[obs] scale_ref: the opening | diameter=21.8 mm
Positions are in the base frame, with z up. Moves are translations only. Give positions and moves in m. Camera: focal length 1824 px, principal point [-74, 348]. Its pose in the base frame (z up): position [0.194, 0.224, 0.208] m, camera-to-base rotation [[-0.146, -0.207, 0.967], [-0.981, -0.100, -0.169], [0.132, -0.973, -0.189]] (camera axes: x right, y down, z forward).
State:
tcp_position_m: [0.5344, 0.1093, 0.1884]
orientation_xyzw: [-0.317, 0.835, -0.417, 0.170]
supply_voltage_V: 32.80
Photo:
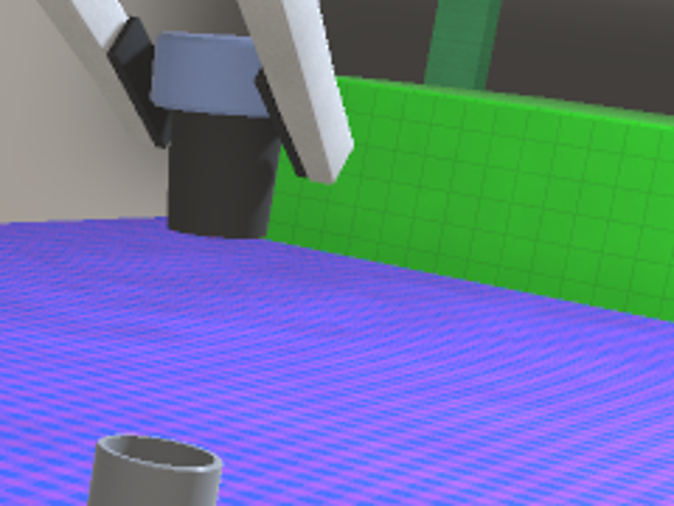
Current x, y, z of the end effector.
[0.5344, 0.1093, 0.1884]
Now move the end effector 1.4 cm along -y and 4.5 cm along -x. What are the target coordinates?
[0.4894, 0.0953, 0.1884]
